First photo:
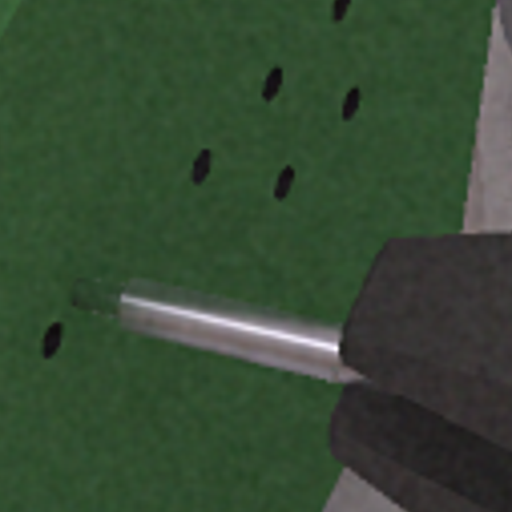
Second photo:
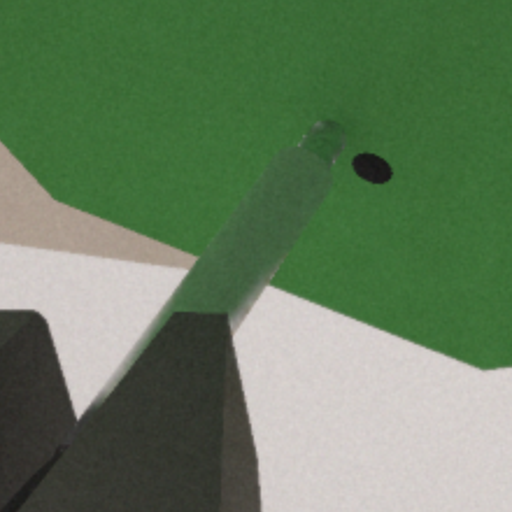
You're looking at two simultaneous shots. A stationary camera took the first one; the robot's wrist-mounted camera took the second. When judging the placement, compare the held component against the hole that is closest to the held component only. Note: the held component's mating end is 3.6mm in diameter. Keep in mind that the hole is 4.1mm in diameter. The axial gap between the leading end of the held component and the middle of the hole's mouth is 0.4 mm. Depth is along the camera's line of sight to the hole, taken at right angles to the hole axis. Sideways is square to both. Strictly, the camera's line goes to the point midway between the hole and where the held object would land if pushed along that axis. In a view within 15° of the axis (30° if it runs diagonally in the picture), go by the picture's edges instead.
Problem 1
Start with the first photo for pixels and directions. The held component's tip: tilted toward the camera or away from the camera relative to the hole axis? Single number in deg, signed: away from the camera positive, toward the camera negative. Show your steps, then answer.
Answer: Tip at (76, 291)
20 mm back along its center line: (249, 332)
If it were straight, that would be at (239, 351)
The difference has a component of 3.1 px away from the camera
At about 4.18 px/mm, that's 3.1 / 4.18 = 0.7 mm
Its rear end leans asin(0.7 / 20) = 2° that way, so its tip points toward the camera
Answer: -2

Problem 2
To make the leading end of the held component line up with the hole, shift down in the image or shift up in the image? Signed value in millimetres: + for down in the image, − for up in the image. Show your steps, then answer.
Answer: Tip at (76, 291), hole at (52, 339)
Gap along the axis ≈ 0.4 mm
Pushed straight in, it lands at (72, 290)
Its miss has a component of 53.4 px up in the image
Scale that way ≈ 9.66 px/mm
Offset = 53.4 / 9.66 = 5.5 mm
Answer: +5.5

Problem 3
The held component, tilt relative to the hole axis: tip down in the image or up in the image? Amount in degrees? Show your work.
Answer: Tip at (76, 291)
20 mm back along its center line: (249, 332)
If it were straight, that would be at (239, 351)
The difference has a component of 21.4 px up in the image
At about 9.8 px/mm, that's 21.4 / 9.8 = 2.2 mm
Its rear end leans asin(2.2 / 20) = 6° that way, so its tip points down in the image
Answer: Down, 6°

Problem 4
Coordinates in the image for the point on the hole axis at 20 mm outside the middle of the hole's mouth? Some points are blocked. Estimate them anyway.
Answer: (216, 400)

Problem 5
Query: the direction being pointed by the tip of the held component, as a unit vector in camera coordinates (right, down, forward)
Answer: [-0.91, -0.20, 0.36]

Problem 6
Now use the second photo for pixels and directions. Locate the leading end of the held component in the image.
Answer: (331, 131)

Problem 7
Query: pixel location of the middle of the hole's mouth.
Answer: (372, 168)

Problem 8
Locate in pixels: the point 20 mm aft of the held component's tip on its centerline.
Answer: (234, 269)

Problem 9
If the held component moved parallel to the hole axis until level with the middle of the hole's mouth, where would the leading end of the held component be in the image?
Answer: (333, 129)
